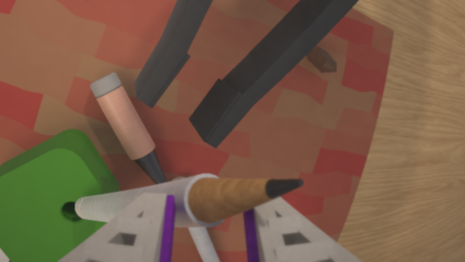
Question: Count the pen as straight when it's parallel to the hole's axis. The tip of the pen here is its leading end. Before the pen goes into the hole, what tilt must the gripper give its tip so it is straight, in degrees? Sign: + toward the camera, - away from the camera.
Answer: +30°
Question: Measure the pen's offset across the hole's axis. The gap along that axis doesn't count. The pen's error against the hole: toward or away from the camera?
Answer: Toward
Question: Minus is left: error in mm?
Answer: 5.6 mm
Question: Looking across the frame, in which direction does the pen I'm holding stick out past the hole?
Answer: To the right.
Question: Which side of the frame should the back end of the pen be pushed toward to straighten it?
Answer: Left
